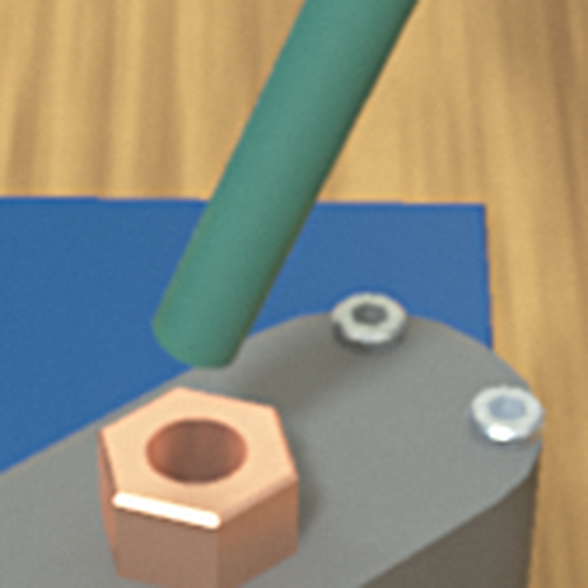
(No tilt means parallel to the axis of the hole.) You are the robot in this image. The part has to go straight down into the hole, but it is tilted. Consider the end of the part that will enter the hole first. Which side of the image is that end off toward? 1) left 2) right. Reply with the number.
1
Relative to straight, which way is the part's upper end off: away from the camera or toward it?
Its upper end is off toward the camera.
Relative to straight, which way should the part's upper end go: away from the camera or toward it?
Its upper end should go away from the camera.
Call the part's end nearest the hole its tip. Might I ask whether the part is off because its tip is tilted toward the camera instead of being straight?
No
